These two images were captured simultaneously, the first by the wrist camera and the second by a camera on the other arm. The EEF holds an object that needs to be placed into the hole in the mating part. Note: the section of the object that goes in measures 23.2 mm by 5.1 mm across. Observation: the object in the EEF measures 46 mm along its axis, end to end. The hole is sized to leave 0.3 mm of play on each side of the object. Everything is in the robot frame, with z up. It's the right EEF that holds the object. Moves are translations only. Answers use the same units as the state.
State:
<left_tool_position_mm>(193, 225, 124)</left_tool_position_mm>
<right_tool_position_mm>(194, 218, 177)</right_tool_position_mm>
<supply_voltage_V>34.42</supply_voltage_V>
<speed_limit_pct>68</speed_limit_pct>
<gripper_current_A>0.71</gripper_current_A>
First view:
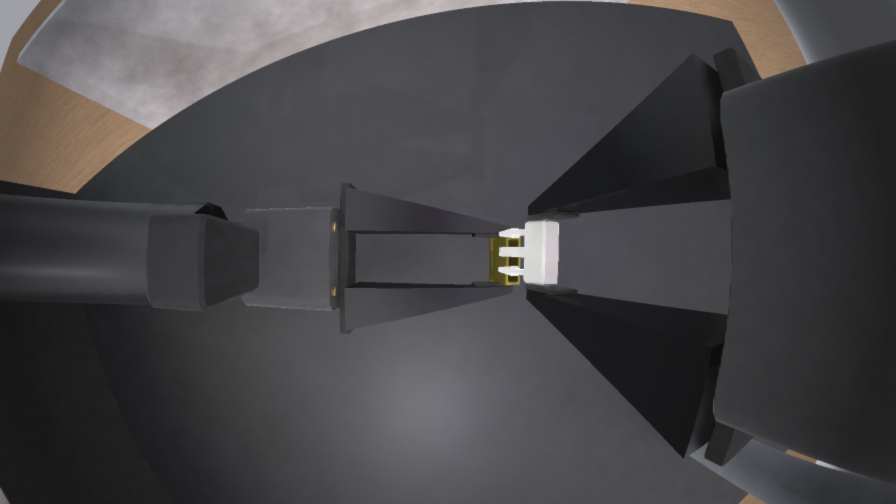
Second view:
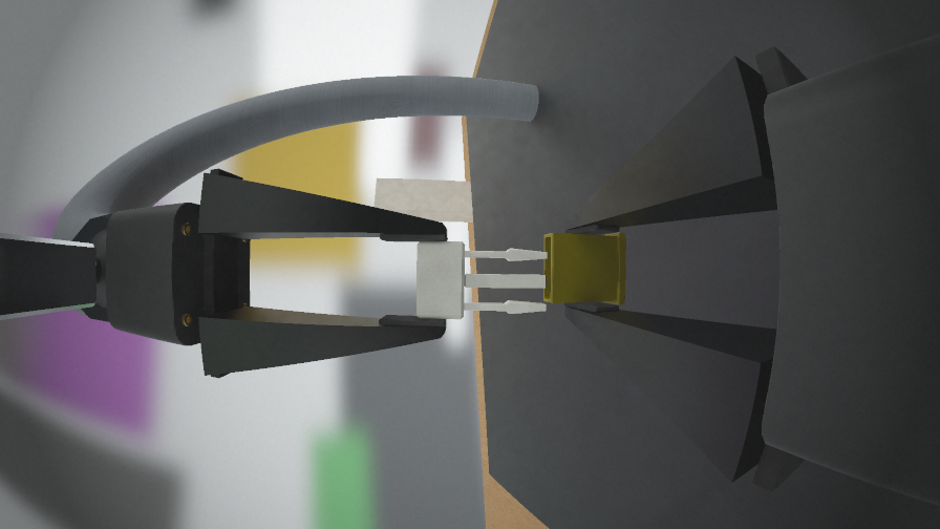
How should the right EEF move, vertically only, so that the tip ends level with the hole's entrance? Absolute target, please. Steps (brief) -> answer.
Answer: Now at (194, 218, 177)
Move by (0, 0, -4)
x: 194 + 0 = 194
y: 218 + 0 = 218
z: 177 - 4 = 173
Answer: (194, 218, 173)
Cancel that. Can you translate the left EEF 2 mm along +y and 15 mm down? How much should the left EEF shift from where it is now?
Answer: (0, 2, -15)
